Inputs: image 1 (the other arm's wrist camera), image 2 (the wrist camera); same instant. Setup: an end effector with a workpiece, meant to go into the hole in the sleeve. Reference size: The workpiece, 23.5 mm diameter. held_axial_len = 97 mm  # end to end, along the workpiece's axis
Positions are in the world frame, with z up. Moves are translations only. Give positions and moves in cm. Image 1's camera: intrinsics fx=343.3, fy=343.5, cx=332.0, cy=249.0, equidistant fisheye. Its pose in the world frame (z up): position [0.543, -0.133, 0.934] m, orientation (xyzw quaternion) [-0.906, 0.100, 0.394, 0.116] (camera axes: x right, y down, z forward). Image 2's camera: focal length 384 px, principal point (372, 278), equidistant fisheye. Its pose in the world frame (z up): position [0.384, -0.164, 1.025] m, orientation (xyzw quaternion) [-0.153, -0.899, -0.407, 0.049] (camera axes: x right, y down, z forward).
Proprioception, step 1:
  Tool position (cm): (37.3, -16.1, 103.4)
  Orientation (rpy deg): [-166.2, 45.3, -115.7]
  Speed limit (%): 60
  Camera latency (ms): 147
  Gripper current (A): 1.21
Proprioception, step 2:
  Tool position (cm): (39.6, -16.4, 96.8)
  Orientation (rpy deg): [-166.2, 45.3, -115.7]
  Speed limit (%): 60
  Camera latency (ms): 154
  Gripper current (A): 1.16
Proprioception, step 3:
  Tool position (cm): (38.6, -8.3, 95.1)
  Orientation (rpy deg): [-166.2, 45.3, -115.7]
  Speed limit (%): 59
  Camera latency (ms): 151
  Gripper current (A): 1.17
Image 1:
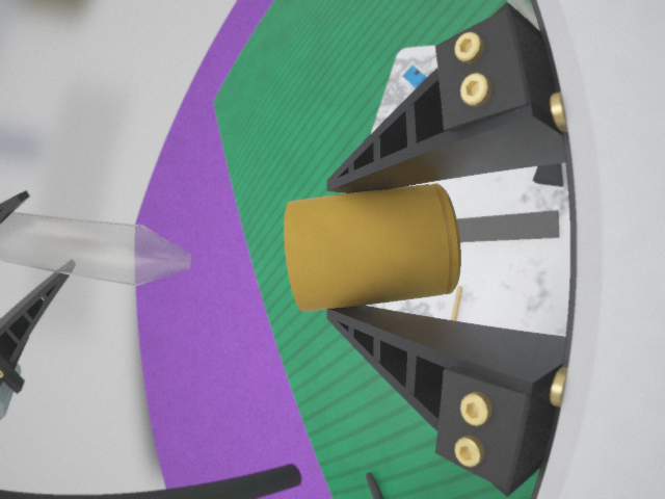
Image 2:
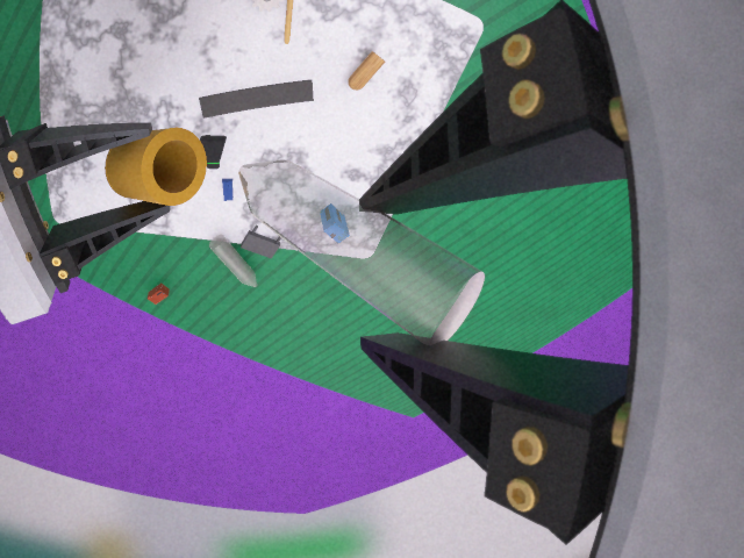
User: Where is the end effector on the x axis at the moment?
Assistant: 38.6 cm
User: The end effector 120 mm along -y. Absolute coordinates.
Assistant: (38.6, -20.3, 95.1)
